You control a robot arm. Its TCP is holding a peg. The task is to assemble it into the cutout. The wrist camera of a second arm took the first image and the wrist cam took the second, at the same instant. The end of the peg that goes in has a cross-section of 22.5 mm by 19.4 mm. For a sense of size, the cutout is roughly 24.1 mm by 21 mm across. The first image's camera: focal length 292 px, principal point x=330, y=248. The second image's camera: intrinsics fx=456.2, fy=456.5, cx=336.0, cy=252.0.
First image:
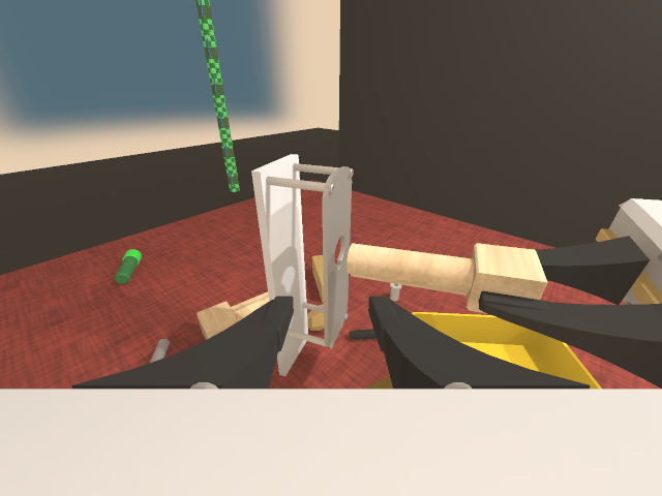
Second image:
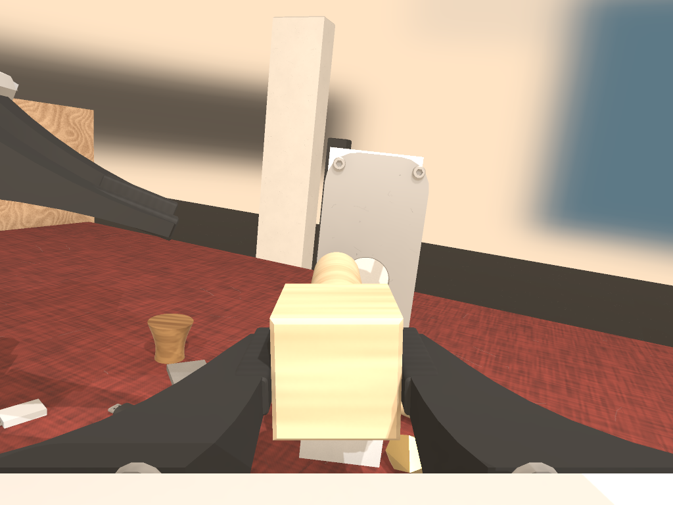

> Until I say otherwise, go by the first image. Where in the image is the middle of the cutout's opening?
x=339, y=251
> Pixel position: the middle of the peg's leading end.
x=351, y=258
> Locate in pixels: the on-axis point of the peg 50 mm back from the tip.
x=433, y=270
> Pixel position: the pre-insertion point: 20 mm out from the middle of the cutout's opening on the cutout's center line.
x=367, y=256
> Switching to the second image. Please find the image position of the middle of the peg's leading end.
x=336, y=274
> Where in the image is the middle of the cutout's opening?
x=365, y=280
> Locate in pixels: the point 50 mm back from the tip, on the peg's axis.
x=336, y=309
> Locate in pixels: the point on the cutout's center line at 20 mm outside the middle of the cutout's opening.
x=366, y=293
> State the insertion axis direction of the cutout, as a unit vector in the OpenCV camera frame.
[0.04, -0.21, 0.98]
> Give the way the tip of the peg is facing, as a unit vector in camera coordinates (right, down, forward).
[0.00, -0.17, 0.98]
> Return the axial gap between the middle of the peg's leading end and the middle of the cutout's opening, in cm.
1.2 cm
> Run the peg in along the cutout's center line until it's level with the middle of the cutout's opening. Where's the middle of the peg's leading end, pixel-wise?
x=337, y=267
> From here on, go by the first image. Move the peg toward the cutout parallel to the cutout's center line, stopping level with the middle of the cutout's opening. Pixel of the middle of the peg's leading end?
x=333, y=254
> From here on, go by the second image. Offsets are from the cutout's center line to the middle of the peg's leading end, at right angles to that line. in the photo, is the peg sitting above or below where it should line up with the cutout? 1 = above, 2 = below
1
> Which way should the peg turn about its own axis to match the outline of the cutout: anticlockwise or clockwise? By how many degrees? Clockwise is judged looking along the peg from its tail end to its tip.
clockwise, 6 degrees
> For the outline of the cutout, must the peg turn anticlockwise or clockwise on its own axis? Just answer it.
clockwise
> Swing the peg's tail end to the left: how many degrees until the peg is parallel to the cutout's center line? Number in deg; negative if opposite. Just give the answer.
2
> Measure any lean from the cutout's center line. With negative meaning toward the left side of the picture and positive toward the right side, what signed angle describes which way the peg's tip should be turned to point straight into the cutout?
+2°
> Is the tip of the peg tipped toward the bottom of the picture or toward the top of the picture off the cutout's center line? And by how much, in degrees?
down, 2 degrees
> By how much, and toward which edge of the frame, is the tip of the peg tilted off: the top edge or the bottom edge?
2° toward the bottom edge
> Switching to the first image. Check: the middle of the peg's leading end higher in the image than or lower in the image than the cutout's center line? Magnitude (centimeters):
lower, 0.3 cm
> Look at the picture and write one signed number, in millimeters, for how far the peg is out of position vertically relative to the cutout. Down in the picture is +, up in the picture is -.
+3 mm
